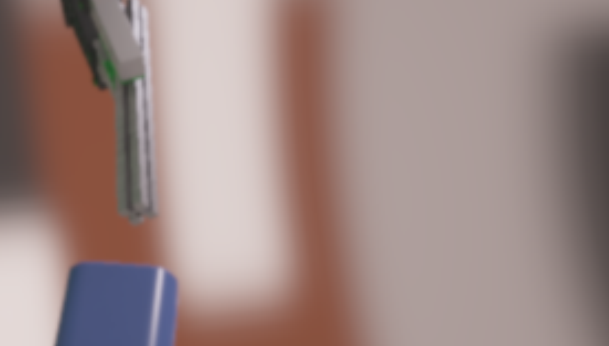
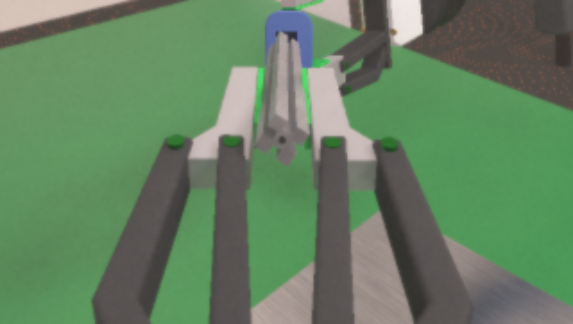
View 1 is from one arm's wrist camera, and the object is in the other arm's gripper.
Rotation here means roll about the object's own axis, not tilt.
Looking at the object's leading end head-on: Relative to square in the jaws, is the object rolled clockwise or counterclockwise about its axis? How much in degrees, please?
32° counterclockwise
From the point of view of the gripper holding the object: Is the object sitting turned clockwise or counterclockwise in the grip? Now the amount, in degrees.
32° clockwise
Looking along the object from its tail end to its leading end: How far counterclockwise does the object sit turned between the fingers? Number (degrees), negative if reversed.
-32
